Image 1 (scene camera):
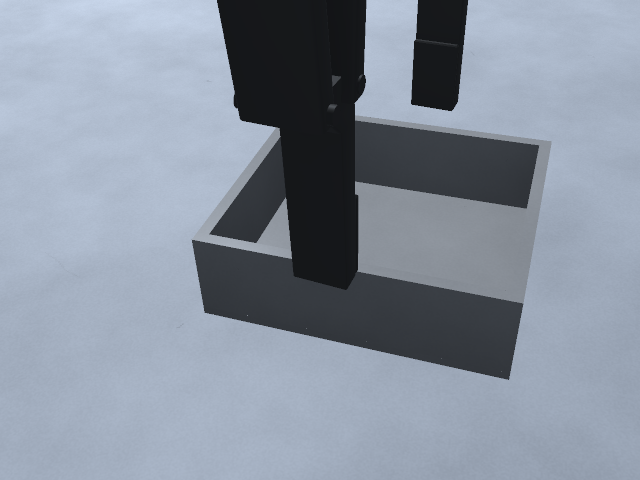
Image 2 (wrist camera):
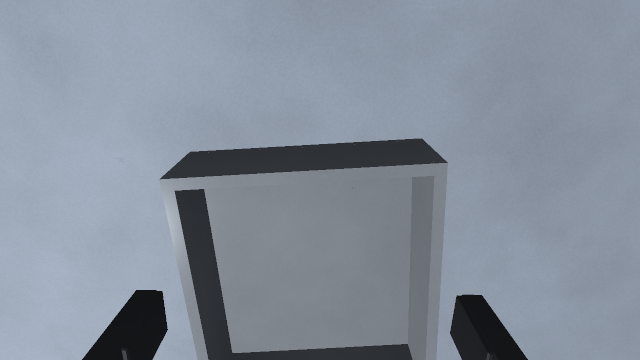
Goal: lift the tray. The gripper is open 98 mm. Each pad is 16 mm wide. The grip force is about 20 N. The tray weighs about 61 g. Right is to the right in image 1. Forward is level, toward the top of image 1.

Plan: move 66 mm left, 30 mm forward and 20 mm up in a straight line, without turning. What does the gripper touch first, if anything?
Nothing
